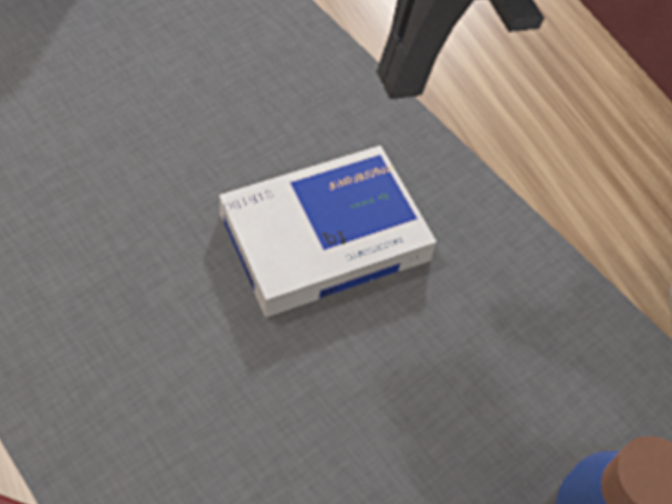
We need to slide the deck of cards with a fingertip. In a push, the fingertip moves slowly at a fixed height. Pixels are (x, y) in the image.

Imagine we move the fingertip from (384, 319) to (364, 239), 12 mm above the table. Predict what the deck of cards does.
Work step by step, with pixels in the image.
In the image, it goes mostly up.
The center of mass is at (325, 228).
The push's line passes right of the center of mass.
Pushing up, right of the center of mass, turns it counterclockwise.
Answer: It slides, and turns counterclockwise by about 15° (seen from above).
